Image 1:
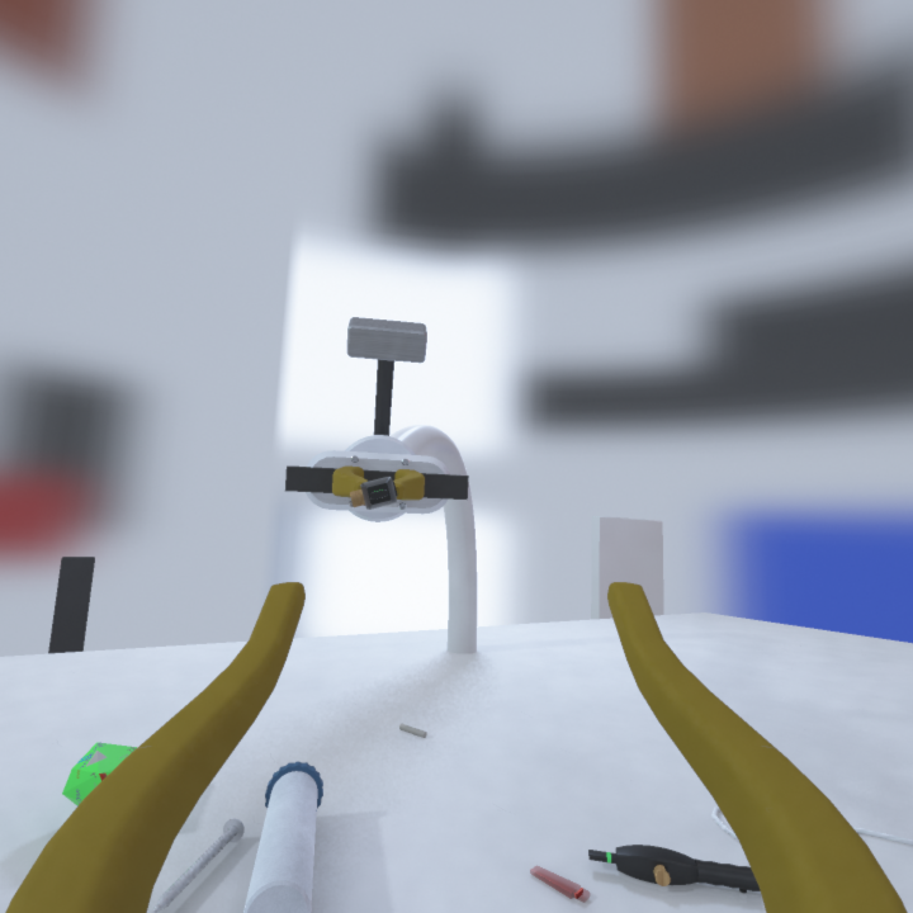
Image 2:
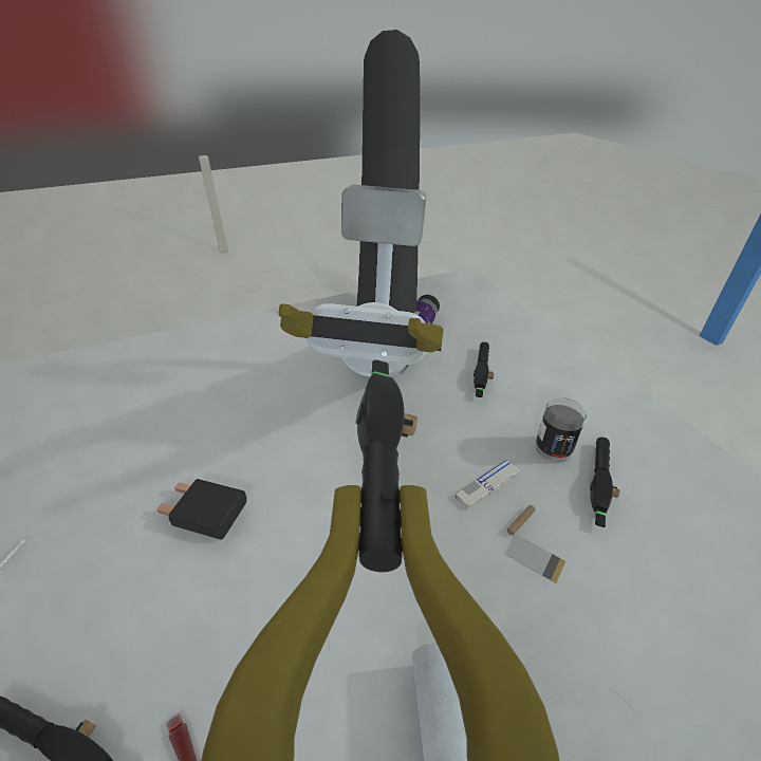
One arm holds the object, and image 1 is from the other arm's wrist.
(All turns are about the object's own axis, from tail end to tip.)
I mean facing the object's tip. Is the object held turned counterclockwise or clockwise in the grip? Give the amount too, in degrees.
17° counterclockwise
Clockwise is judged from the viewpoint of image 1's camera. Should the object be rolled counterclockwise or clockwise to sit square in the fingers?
clockwise
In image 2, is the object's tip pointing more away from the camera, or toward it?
away
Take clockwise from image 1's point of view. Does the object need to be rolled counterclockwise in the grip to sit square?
no
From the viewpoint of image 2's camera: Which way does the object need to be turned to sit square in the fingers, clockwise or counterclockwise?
counterclockwise
